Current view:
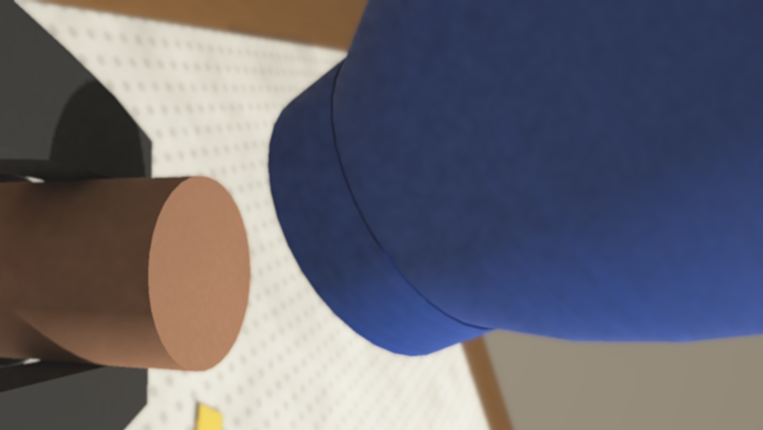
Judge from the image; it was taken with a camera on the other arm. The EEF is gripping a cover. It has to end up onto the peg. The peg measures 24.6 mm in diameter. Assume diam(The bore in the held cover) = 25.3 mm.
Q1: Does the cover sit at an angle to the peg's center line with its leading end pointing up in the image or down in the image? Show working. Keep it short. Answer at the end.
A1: Leading end at [377, 219]
30 mm back along its center line: [667, 54]
If it were straight, that would be at [707, 216]
The difference has a component of 145.7 px up in the image
At about 12.44 px/mm, that's 145.7 / 12.44 = 11.7 mm
Its back end leans asin(11.7 / 30) = 23° that way, so its leading end points down in the image
Answer: down
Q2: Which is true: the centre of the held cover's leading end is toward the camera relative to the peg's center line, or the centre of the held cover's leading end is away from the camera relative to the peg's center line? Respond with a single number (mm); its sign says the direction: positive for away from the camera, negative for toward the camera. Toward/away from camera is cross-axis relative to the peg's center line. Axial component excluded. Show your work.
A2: Leading end at [377, 219], peg at [206, 274]
Gap along the axis ≈ 25.0 mm
Pushed straight on, it lands at [168, 221]
Its miss has a component of 37.5 px toward the camera
Scale that way ≈ 4.5 px/mm
Offset = 37.5 / 4.5 = 8.3 mm
Answer: -8.3
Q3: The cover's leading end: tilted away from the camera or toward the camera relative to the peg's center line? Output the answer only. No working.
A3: away
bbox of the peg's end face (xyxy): [148, 175, 250, 372]
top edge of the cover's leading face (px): [336, 94]
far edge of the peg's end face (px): [250, 271]
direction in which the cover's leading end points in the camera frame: [-0.68, 0.36, 0.64]
